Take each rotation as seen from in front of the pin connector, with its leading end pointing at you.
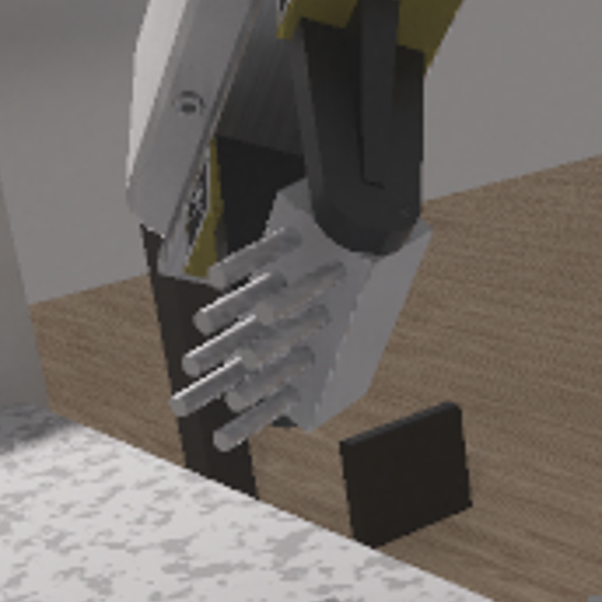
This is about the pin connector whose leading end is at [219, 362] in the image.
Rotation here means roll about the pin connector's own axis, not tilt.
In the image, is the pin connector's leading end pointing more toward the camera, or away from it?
toward
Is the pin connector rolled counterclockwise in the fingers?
yes
